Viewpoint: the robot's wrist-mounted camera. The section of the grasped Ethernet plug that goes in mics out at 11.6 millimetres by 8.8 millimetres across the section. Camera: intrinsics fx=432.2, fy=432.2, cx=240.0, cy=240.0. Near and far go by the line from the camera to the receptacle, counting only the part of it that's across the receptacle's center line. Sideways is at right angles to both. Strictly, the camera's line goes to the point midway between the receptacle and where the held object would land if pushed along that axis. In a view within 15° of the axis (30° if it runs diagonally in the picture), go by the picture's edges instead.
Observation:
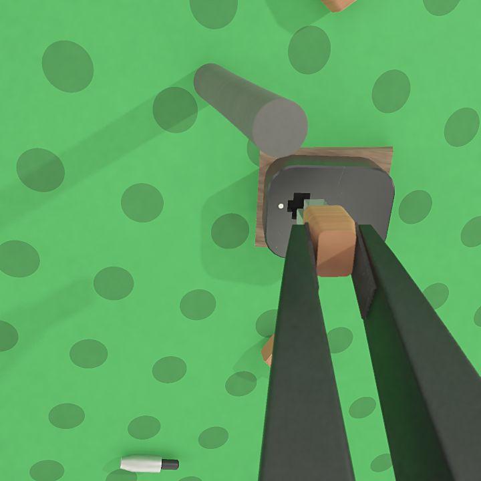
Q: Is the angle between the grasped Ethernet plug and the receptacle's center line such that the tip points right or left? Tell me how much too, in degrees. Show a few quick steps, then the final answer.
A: Tip at (312, 215)
30 mm back along its center line: (333, 250)
If it were straight, that would be at (330, 254)
The difference has a component of 4.4 px right
At about 3.67 px/mm, that's 4.4 / 3.67 = 1.2 mm
Its rear end leans asin(1.2 / 30) = 2° that way, so its tip points left
So: left, 2°
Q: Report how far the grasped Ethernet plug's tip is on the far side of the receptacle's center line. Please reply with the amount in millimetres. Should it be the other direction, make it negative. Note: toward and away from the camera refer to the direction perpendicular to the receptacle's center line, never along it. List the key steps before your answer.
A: Tip at (312, 215), receptacle at (300, 206)
Gap along the axis ≈ 35.6 mm
Pushed straight in, it lands at (298, 184)
Its miss has a component of 21.1 px towards the camera
Scale that way ≈ 2.23 px/mm
Offset = 21.1 / 2.23 = 9.5 mm
So: -9.5
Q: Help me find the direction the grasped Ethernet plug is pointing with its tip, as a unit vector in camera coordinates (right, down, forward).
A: [-0.04, -0.38, 0.92]
